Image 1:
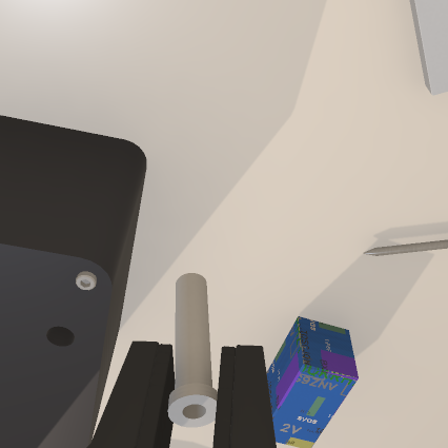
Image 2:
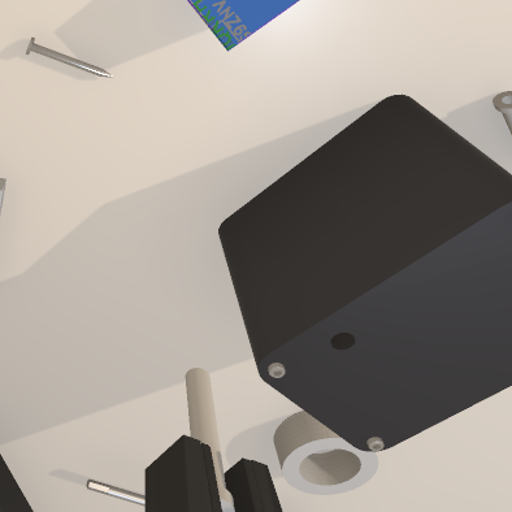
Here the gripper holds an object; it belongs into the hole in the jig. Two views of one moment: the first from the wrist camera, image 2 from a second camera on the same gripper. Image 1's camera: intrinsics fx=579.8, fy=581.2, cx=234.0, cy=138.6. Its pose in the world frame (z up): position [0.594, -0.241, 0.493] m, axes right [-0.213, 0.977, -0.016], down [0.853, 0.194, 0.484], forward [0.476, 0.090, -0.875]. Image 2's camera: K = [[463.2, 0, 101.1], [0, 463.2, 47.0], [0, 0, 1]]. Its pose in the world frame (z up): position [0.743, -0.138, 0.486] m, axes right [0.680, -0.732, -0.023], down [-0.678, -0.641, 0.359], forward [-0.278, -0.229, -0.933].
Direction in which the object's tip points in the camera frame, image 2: [0.09, -0.28, 0.96]
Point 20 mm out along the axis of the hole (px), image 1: (31, 417)
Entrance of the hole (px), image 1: (60, 336)
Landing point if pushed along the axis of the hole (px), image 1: (194, 259)
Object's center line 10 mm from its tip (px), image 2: (202, 419)
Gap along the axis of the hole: 7.2 mm

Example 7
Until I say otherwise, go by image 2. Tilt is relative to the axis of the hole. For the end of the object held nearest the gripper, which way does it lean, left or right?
left
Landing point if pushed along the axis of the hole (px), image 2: (192, 348)
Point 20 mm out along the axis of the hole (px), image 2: (386, 429)

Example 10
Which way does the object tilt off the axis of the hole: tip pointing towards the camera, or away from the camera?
Away

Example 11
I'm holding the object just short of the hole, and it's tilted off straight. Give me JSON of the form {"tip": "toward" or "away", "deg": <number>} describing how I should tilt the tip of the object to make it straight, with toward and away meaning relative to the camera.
{"tip": "toward", "deg": 6}
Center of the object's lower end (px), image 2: (197, 377)
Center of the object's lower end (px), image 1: (191, 284)
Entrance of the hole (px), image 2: (342, 341)
